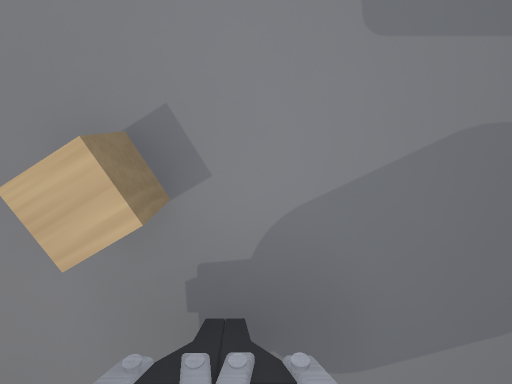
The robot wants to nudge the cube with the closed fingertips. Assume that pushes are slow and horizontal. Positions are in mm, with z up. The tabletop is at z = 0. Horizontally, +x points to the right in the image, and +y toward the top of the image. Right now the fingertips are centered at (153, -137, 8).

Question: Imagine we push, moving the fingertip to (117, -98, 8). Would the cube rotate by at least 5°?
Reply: Yes
